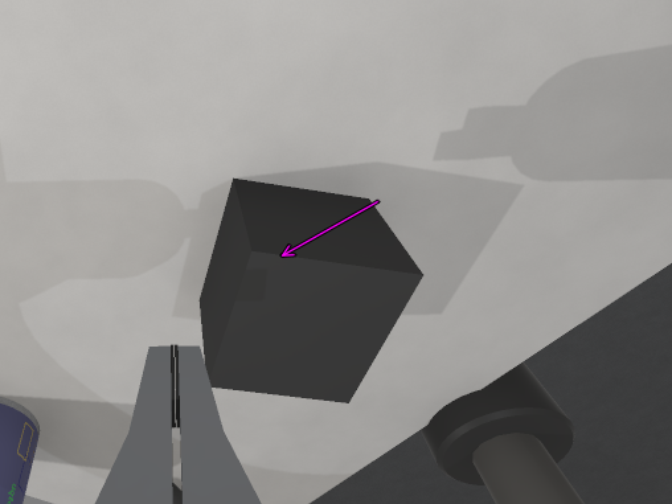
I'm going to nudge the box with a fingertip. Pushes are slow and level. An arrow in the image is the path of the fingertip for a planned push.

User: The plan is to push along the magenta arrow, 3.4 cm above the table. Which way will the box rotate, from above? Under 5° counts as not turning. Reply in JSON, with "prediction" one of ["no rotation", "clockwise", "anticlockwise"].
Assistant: {"prediction": "anticlockwise"}
